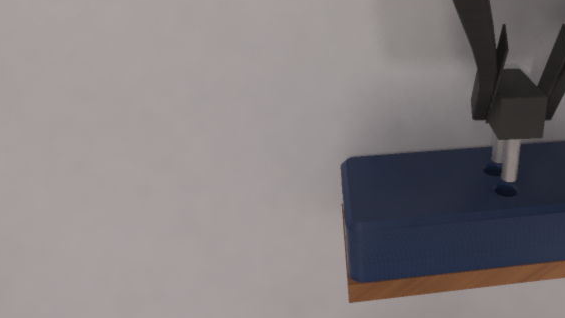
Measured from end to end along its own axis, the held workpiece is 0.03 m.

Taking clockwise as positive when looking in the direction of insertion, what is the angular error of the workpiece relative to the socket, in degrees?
3°
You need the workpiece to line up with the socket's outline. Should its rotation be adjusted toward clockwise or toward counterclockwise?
It should be adjusted toward counterclockwise.
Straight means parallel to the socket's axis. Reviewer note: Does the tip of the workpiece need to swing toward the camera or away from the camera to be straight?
The tip needs to swing 3° away from the camera.
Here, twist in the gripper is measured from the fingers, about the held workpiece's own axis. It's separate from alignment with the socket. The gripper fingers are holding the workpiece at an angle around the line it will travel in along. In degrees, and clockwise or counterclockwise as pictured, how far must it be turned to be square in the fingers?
6 degrees, clockwise
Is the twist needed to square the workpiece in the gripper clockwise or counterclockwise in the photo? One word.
clockwise
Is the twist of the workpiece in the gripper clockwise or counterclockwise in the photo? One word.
counterclockwise
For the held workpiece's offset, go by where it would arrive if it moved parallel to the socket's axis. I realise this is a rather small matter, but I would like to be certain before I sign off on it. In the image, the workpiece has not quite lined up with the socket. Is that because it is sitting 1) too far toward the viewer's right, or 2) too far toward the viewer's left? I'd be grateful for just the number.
1
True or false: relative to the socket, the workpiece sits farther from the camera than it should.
False
